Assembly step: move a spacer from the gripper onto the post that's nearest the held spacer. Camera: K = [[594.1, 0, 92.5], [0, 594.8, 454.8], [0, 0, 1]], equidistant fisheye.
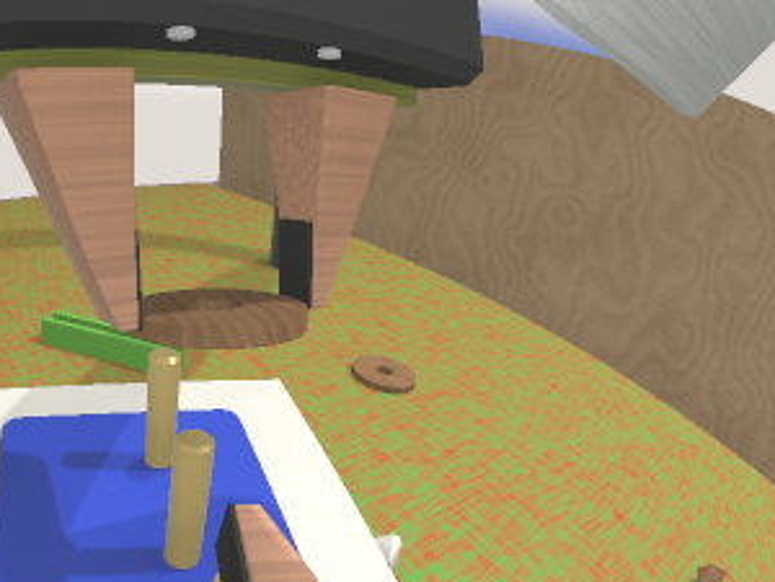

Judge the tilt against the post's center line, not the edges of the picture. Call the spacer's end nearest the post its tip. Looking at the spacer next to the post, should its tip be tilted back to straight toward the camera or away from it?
Its tip should be tilted back away from the camera.
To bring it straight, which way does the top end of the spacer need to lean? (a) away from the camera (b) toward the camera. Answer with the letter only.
b
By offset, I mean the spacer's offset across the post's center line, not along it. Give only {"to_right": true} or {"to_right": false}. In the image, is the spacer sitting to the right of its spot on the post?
{"to_right": true}
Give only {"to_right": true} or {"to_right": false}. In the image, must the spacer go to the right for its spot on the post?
{"to_right": false}
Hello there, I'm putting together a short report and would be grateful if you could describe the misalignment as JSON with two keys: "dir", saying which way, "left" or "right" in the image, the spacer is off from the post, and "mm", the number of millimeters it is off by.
{"dir": "right", "mm": 3}
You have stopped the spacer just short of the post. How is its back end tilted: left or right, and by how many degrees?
Left, 5.3°
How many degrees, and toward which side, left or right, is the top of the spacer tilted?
5.3 degrees, left
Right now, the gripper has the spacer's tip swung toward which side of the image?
Right
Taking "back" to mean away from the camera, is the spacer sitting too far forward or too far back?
too far forward
